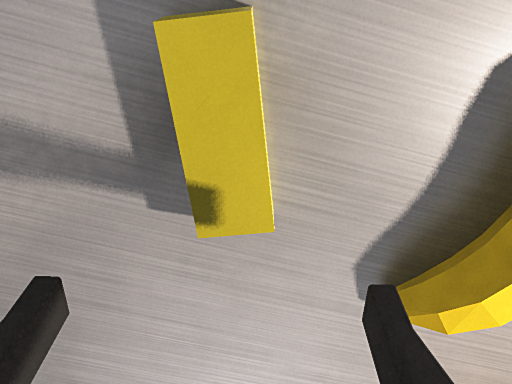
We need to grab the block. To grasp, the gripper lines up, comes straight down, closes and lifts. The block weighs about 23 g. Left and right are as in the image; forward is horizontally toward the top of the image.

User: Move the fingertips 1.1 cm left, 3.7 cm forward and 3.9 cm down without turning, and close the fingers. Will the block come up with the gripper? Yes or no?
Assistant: Yes
